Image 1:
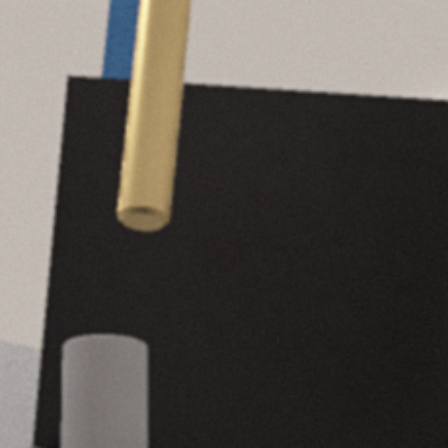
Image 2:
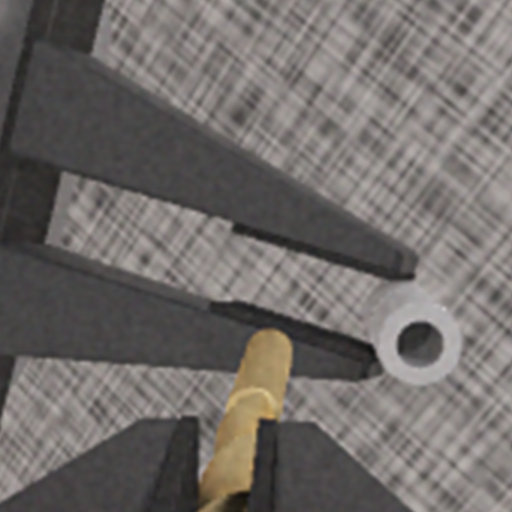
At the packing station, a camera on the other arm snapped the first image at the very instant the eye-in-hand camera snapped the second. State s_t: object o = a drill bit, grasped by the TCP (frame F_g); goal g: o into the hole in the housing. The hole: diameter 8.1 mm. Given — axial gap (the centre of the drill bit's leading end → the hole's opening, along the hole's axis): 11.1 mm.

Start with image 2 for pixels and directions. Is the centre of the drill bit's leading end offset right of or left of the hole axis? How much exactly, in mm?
Left, 25 mm
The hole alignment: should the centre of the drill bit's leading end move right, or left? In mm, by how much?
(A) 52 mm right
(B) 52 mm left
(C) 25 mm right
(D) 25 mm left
C
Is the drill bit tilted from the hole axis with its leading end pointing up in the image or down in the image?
Up
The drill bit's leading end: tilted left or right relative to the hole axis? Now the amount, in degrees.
Right, 2°
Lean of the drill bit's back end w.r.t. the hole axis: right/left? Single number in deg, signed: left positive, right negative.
2
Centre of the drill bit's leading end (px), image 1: [142, 222]
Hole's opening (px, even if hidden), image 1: [105, 345]
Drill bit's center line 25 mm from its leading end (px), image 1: [160, 49]
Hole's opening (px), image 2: [420, 344]
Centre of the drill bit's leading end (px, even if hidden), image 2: [269, 350]
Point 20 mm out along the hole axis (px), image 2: [434, 364]
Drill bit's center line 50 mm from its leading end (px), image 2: [242, 452]
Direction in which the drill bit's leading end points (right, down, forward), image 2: [0.09, -0.25, 0.97]
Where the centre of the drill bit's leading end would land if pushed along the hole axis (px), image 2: [271, 340]
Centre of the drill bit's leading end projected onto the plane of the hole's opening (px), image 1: [142, 301]
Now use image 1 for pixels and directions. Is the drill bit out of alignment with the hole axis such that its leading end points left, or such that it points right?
Left
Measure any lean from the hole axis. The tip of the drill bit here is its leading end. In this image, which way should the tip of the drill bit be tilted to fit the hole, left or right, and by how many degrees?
Right, 5 degrees
